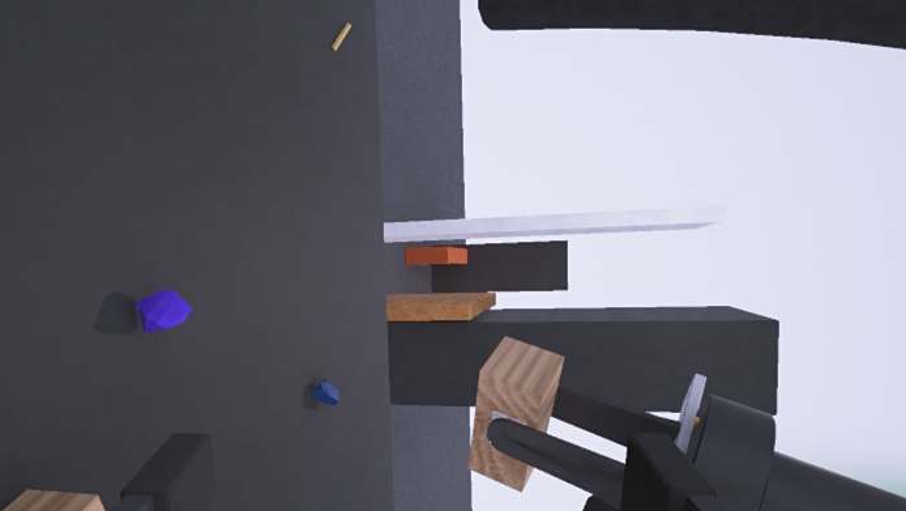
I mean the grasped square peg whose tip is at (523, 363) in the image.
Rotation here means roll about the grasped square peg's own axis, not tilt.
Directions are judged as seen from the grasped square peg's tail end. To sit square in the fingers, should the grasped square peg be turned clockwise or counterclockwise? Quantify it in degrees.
0°
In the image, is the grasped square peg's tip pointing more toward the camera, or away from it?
Toward
